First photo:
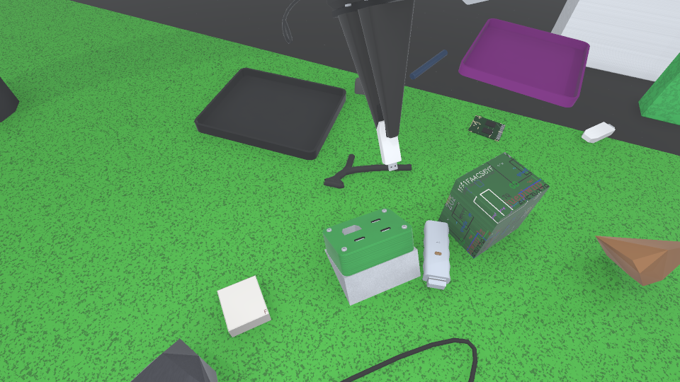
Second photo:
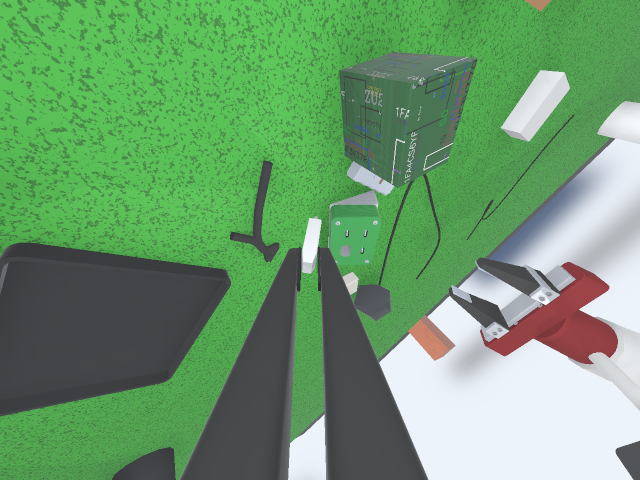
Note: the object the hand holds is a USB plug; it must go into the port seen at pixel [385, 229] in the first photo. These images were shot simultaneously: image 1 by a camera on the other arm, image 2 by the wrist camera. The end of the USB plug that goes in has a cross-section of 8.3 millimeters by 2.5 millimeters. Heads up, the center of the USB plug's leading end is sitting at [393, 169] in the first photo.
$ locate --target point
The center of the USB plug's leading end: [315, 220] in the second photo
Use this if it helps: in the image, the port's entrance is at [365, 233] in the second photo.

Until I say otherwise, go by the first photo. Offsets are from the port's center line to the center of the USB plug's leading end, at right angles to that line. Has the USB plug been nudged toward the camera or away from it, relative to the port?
Away from it

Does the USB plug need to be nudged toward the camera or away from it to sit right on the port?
Toward it

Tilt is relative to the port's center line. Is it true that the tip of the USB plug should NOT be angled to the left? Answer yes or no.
no

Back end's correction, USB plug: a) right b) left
a

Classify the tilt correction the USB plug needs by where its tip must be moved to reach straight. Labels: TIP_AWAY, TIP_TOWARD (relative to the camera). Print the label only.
TIP_AWAY

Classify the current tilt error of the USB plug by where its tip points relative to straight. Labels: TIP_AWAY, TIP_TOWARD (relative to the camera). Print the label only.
TIP_TOWARD

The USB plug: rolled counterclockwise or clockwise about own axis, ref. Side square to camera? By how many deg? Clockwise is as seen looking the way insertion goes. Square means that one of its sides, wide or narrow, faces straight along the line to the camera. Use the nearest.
Can't tell exactly from this view: probably between 6° clockwise and 35° counterclockwise. A closer look or another angle would help.

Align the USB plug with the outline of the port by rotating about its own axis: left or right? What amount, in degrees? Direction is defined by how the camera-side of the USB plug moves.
Unclear from this view: somewhere between 2° right and 31° right. A closer look or another angle would help.

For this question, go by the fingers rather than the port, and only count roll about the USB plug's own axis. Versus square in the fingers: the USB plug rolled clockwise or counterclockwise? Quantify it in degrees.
Unclear from this view: probably between 17° clockwise and 12° counterclockwise. A closer look or another angle would help.
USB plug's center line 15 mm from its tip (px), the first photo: [390, 153]
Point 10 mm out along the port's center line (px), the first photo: [383, 218]
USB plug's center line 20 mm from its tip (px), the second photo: [312, 239]
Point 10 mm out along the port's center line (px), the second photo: [367, 241]
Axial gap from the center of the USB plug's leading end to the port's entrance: 25.4 mm
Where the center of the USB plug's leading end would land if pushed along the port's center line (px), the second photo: [315, 200]
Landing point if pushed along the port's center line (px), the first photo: [396, 195]

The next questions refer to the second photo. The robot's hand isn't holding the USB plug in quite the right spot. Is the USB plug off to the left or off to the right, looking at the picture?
It's off to the left.
